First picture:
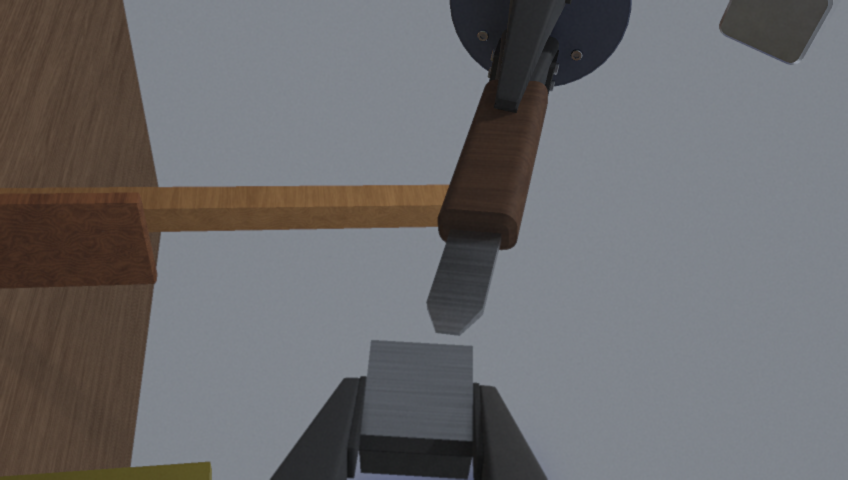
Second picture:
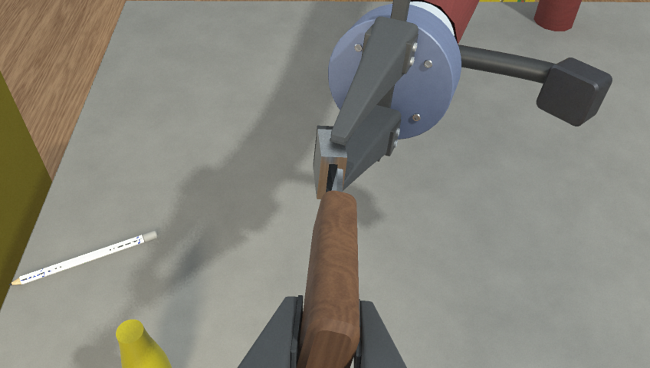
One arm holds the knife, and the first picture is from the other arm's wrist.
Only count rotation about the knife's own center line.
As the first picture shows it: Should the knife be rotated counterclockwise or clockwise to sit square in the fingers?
Clockwise
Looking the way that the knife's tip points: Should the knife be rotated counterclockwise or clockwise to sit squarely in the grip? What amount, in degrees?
11° counterclockwise
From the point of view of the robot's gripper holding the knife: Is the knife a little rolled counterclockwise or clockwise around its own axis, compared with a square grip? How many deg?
11° clockwise
